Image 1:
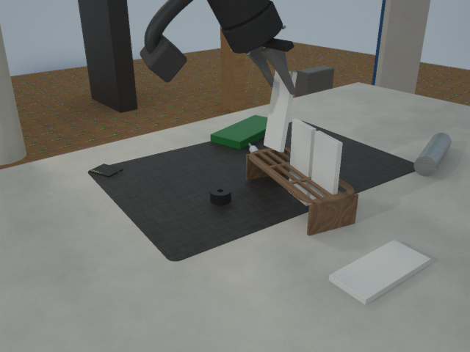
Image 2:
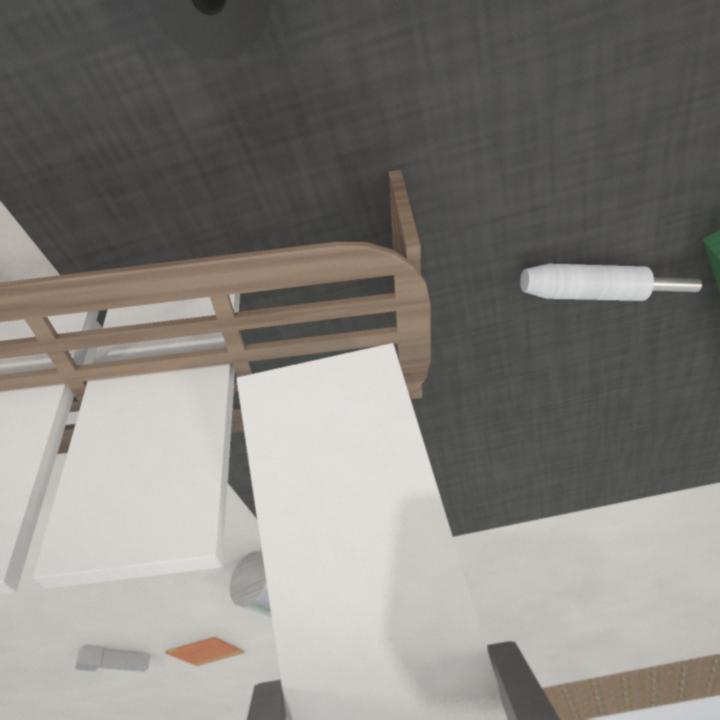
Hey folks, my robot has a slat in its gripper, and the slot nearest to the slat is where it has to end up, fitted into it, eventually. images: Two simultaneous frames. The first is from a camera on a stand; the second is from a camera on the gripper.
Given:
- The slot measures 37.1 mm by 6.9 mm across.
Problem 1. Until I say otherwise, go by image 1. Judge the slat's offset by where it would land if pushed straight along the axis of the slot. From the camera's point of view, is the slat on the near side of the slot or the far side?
The near side.
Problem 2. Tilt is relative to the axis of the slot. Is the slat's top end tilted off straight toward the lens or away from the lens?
Away from the lens, 12 degrees.
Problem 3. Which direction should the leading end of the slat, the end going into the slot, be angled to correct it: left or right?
right
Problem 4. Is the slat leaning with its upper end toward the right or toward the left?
Its upper end is leaning toward the right.
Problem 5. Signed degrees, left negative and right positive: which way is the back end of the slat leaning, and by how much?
+7°
